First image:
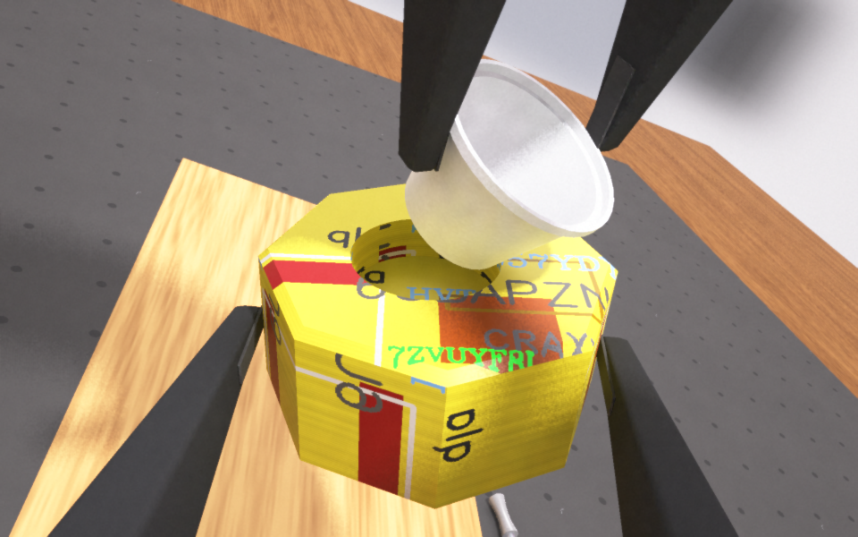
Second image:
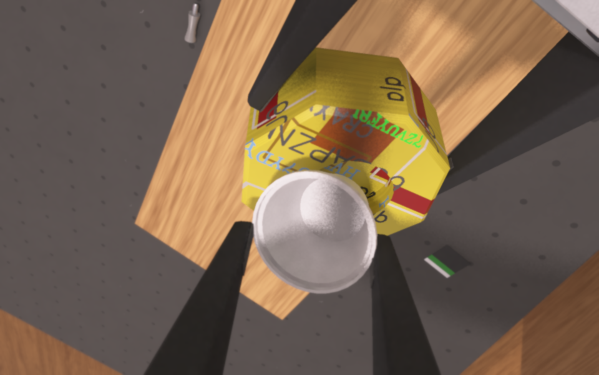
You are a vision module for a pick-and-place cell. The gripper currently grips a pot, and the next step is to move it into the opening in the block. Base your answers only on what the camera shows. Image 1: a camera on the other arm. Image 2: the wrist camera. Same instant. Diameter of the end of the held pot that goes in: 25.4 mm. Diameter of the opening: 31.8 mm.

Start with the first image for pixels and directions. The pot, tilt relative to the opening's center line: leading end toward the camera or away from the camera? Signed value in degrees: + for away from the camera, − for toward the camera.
17
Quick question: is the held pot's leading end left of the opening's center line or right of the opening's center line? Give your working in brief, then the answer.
Leading end at [456, 216], opening at [426, 256]
Gap along the axis ≈ 8.6 mm
Pushed straight in, it lands at [452, 251]
Its miss has a component of 26.2 px right
Scale that way ≈ 4.72 px/mm
Offset = 26.2 / 4.72 = 5.6 mm
So: Right
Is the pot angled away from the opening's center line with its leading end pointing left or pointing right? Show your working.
Leading end at [456, 216]
20 mm back along its center line: [518, 158]
If it were straight, that would be at [464, 125]
The difference has a component of 55.4 px right
At about 5.25 px/mm, that's 55.4 / 5.25 = 10.6 mm
Its rear end leans asin(10.6 / 20) = 32° that way, so its leading end points left
So: Left
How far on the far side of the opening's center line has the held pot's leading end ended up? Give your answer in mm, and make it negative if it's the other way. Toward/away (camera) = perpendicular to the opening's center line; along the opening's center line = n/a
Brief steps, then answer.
The first image: leading end at [456, 216], opening at [426, 256]
The second image: leading end at [333, 208], opening at [349, 192]
Let g be the gap along the axis, d the offset away from the first image's camera, and s the offset to the right in the first image
s ≈ 5.5 mm
In the first image it looks 8.6 mm out along the axis: 0.85 g + 0.53 d - 0.01 s = 8.6
In the second image it looks -5.9 mm across the axis (right is positive): -0.64 d - 0.76 s = -5.9
Solving: g = 8.5 mm, d = 2.7 mm
So: 2.7
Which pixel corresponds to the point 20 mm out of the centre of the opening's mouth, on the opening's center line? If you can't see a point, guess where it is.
[432, 169]
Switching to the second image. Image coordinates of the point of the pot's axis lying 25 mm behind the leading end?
[311, 234]
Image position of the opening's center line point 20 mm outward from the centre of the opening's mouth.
[351, 237]
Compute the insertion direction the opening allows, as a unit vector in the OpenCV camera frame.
[0.02, -0.74, 0.67]
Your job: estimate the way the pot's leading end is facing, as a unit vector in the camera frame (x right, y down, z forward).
[0.31, -0.27, 0.91]
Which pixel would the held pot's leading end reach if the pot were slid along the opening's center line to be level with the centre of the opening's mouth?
[332, 190]
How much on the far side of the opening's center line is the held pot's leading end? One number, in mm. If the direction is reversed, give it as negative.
-1.5
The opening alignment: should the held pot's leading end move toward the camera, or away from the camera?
Away
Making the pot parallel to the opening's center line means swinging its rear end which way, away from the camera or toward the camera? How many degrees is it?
Away, 33°
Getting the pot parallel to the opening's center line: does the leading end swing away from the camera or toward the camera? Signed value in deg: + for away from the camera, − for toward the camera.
-33
